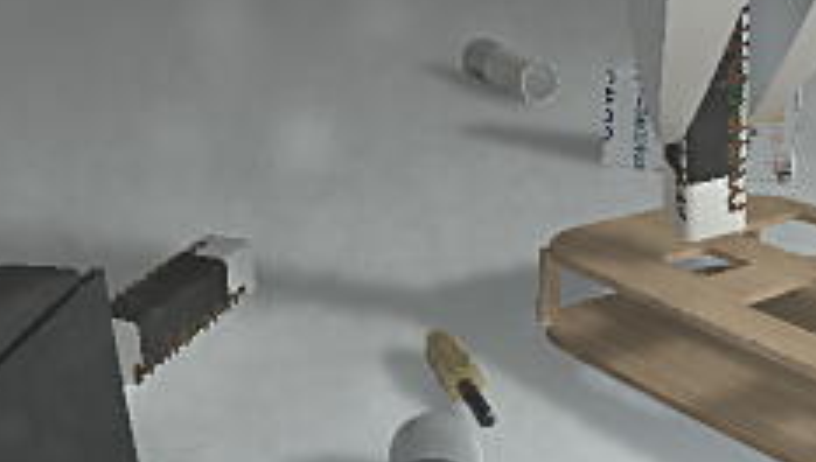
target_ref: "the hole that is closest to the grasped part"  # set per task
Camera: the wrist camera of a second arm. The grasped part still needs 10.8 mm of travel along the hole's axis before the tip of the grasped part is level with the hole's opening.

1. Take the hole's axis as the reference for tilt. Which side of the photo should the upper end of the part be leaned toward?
The right.
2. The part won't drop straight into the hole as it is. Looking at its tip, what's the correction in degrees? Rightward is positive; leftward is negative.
-3°
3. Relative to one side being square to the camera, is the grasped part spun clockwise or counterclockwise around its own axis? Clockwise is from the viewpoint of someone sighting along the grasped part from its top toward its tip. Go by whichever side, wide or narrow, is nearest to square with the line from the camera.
Counterclockwise
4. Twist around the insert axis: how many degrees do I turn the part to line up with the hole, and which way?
22°, counterclockwise
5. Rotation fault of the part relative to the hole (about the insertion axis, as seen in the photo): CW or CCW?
CW
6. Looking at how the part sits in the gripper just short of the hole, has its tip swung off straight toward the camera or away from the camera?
Its tip has swung 17° away from the camera.
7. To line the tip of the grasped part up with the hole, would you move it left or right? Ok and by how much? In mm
1.2 mm right
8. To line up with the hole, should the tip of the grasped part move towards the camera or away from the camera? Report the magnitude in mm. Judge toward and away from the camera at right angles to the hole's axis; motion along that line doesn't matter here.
Hard to tell from this view: probably between 5.0 mm towards and 7.0 mm away. A closer look or another angle would help.
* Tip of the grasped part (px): (703, 219)
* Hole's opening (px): (706, 260)
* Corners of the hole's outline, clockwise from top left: (657, 257), (705, 244), (754, 263), (706, 277)
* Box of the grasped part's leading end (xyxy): [661, 195, 747, 243]
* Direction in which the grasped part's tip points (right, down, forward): [0.02, 0.89, 0.46]
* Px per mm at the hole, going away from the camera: 1.4
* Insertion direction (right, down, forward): [-0.05, 0.98, 0.19]
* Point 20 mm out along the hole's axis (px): (711, 182)
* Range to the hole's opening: 29.4 cm
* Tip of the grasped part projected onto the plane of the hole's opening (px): (701, 260)
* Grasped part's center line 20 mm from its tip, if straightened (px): (709, 139)
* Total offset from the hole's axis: 1.3 mm
